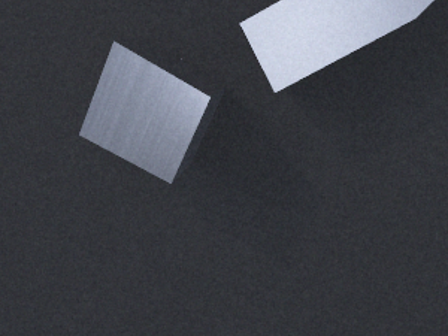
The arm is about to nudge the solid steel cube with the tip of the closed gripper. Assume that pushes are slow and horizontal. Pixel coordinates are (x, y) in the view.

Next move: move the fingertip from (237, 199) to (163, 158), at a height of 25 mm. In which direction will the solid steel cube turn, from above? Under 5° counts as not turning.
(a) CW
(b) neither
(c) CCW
a
